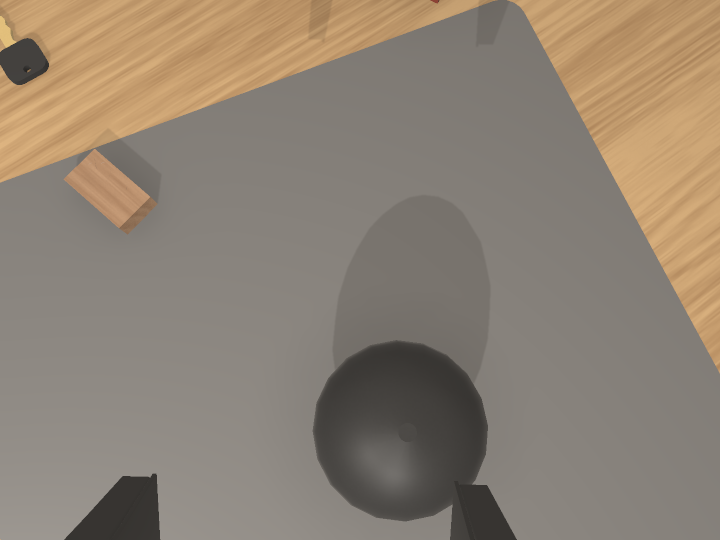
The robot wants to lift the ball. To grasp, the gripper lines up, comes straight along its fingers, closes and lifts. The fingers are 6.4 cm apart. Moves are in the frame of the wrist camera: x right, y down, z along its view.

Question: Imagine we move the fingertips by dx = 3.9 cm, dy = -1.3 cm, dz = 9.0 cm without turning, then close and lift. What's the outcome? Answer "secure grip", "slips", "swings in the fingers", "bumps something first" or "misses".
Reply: bumps something first
